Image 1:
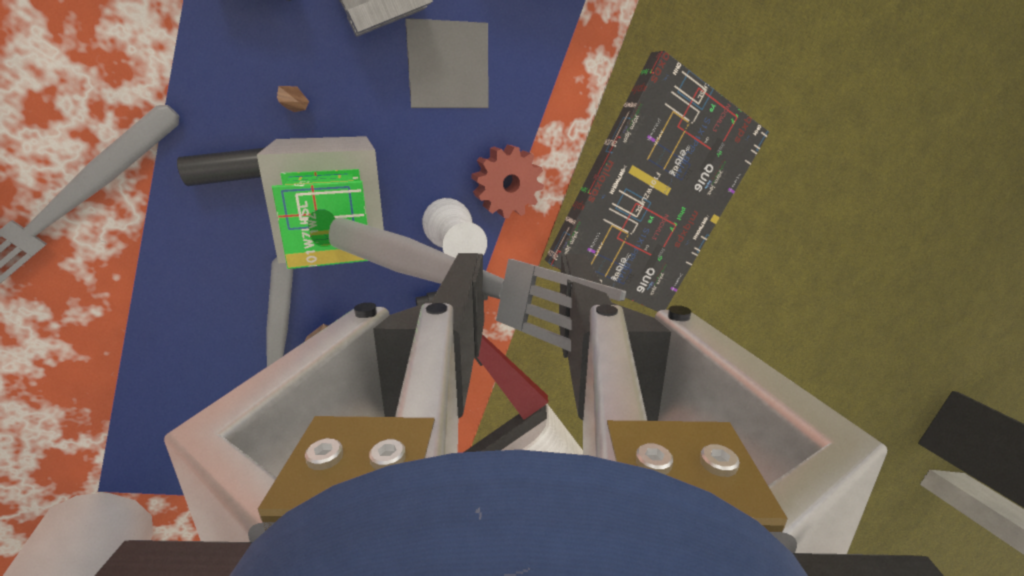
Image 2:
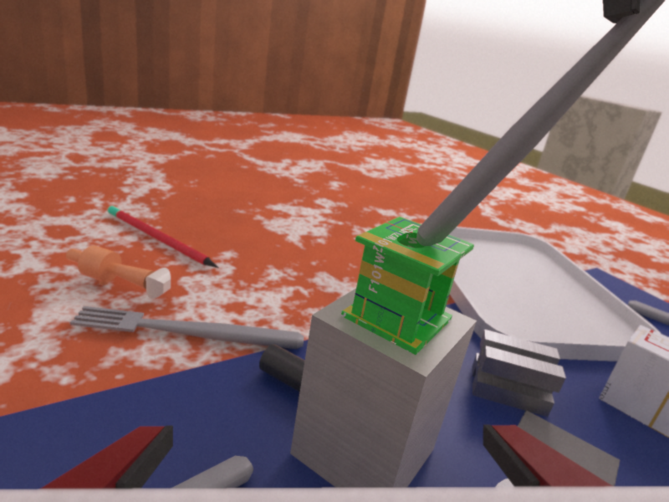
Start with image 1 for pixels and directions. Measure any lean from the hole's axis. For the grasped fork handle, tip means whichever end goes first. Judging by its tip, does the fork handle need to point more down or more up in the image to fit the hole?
up

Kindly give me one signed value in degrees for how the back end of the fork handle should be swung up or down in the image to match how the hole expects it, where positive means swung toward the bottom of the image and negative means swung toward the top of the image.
+2°

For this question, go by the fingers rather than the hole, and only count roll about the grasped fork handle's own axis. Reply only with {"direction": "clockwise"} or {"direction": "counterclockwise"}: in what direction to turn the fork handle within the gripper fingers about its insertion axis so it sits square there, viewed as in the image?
{"direction": "counterclockwise"}

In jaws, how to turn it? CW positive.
-16°

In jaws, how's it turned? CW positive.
+16°

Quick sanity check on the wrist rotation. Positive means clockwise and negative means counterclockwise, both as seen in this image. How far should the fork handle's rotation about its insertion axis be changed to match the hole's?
-18°

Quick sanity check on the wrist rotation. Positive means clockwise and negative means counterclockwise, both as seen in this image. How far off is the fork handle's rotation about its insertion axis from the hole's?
18°

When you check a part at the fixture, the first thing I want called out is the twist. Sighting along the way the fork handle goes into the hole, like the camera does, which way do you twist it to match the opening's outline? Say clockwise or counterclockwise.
counterclockwise

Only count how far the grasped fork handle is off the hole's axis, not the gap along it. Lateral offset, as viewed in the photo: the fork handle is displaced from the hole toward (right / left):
Right

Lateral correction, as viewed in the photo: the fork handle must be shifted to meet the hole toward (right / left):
Left

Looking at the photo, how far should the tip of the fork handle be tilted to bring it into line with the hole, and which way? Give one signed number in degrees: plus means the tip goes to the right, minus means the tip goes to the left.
27°

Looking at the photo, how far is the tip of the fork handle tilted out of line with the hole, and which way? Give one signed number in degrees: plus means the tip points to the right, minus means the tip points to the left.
-27°

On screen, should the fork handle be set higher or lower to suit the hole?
higher

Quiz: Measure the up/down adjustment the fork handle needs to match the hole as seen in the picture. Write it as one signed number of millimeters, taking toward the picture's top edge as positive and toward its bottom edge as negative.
+1.2 mm

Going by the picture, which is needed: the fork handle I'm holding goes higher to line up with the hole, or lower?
higher
